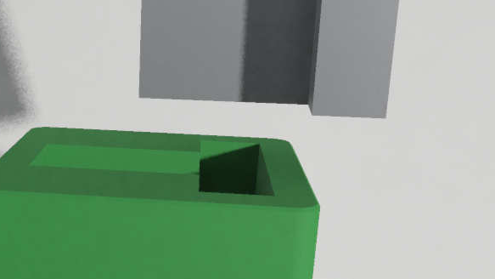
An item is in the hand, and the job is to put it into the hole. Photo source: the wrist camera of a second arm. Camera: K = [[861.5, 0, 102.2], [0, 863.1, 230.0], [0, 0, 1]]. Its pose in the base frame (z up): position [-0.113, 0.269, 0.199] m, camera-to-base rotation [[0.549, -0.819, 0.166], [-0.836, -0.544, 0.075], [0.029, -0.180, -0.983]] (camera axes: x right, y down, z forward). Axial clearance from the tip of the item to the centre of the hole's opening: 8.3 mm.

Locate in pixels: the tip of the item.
(255, 95)

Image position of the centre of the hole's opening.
(151, 160)

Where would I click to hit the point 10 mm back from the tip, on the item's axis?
(260, 18)

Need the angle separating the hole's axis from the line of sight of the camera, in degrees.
77.3°

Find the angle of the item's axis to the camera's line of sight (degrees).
82.1°

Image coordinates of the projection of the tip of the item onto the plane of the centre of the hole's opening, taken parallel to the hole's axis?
(250, 156)

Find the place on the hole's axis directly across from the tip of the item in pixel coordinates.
(154, 97)

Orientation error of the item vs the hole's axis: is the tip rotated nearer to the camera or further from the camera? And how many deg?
nearer, 0.3°

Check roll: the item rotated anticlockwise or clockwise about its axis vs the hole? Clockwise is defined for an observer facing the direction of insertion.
clockwise

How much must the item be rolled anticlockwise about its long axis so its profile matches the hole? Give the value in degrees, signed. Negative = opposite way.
+3.2

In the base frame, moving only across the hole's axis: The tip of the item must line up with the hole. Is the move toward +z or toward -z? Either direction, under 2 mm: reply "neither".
+z

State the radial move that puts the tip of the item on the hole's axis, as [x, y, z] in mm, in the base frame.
[-9.1, 10.8, 3.6]

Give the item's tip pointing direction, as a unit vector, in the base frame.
[-0.74, -0.49, -0.46]

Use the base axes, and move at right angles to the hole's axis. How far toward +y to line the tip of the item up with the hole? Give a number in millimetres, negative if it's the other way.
+10.8

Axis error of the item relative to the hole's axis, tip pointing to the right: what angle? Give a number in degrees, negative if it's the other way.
+0.8

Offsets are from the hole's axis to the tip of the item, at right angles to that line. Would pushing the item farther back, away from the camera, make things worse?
Yes

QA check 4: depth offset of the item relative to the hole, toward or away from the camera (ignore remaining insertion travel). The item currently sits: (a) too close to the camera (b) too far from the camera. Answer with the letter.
b
